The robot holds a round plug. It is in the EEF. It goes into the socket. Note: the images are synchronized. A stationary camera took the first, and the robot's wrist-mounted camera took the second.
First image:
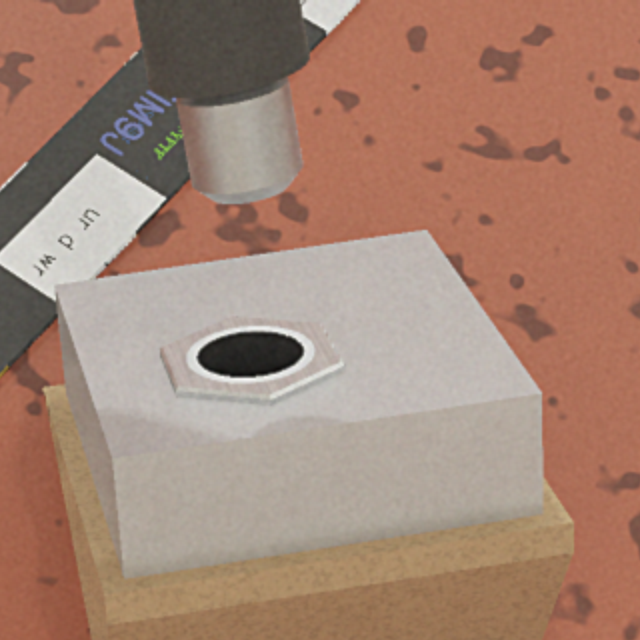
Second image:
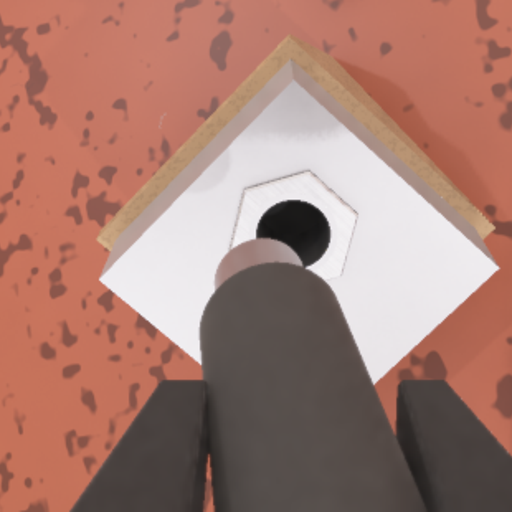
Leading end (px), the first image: (250, 190)
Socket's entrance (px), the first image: (250, 354)
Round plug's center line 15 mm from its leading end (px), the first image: (227, 63)
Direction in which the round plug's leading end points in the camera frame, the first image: [0.21, 0.90, 0.39]
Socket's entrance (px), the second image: (293, 234)
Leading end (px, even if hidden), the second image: (258, 273)
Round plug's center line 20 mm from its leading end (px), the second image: (278, 357)
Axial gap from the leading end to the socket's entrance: 24.7 mm
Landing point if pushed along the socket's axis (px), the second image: (259, 203)
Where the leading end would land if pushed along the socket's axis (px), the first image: (262, 383)
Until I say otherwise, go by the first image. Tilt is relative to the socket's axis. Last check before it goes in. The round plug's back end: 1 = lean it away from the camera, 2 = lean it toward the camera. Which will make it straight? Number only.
2
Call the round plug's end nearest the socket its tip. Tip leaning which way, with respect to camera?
Toward the camera.
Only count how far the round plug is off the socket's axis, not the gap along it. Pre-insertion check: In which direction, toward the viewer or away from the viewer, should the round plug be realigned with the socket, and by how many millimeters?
Away from the viewer, 8.1 mm
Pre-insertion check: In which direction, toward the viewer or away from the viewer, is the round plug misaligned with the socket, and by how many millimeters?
Toward the viewer, 8.1 mm
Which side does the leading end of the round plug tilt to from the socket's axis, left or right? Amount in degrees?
6 degrees right
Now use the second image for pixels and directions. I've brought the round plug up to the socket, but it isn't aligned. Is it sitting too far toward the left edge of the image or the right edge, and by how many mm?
The left edge, 5.7 mm
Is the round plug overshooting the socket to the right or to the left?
left
